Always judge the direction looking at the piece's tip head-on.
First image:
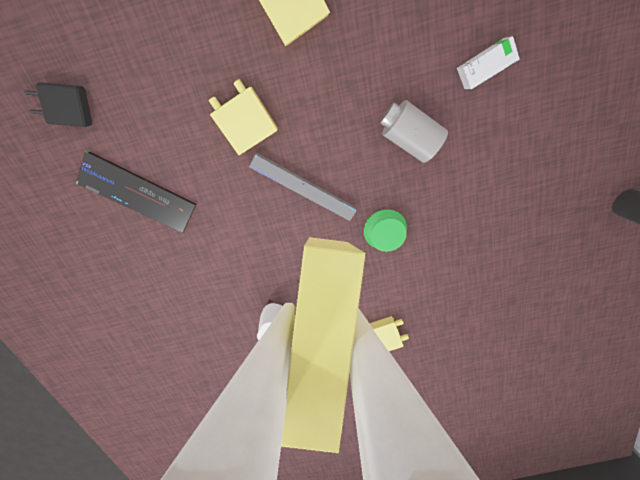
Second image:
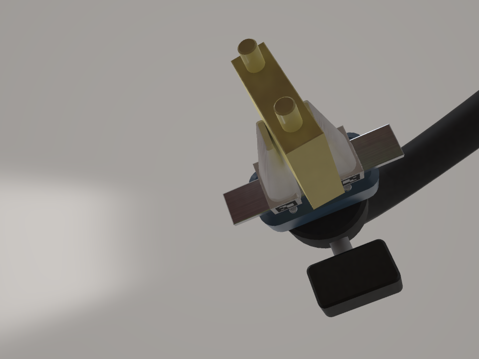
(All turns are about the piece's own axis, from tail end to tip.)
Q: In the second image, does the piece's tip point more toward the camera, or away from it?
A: Toward
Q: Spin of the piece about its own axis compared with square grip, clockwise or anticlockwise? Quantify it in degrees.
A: 7 deg anticlockwise
